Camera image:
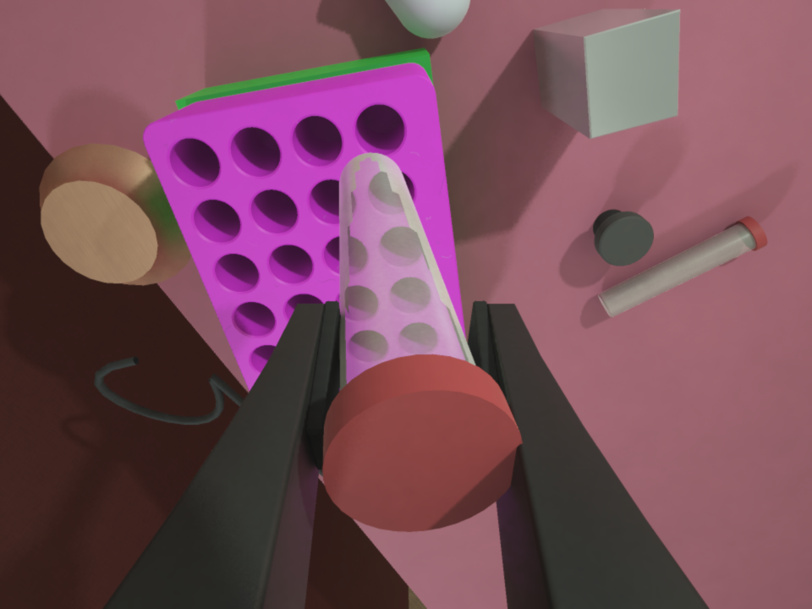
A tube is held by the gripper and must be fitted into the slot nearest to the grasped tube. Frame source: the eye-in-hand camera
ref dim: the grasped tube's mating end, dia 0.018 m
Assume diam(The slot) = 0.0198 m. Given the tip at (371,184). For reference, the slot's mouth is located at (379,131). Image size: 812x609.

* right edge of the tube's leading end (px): (400,183)
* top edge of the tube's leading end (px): (370,155)
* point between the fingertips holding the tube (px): (405,321)
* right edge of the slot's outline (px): (404,131)
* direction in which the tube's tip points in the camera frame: [-0.12, -0.51, 0.85]
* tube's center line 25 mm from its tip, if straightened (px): (367,216)
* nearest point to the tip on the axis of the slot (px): (374,183)

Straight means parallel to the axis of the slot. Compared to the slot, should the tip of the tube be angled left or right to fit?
Right.

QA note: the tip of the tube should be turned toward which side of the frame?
Right

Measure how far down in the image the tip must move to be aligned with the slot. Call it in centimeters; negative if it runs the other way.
-0.04

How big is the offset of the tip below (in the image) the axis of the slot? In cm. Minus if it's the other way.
0.04

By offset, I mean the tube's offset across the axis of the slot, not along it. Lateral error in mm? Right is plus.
-0.8 mm

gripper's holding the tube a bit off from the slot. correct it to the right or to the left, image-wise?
to the right
